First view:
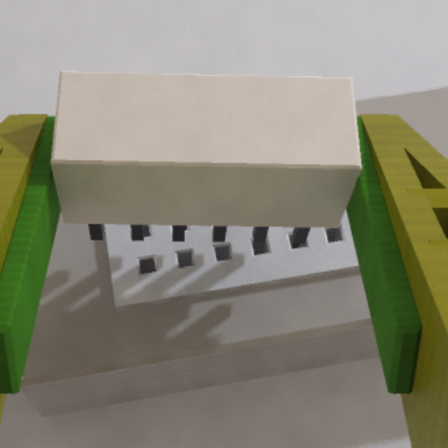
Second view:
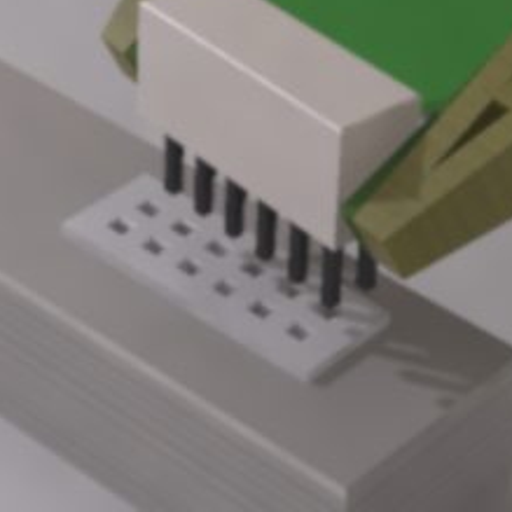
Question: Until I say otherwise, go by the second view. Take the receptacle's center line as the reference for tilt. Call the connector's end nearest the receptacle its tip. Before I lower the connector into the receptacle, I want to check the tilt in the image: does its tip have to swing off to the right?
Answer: No

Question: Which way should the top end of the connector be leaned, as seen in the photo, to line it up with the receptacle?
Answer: Right

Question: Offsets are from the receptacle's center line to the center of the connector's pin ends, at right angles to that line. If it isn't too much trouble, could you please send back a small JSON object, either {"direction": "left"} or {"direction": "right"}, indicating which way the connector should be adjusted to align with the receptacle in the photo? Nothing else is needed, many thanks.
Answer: {"direction": "left"}

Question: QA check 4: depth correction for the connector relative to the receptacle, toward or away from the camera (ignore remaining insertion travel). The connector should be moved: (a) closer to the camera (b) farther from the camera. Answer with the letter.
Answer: b

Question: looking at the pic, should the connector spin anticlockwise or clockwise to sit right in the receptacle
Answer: anticlockwise

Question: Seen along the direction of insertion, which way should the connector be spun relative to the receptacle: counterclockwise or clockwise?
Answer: It should be spun counterclockwise.
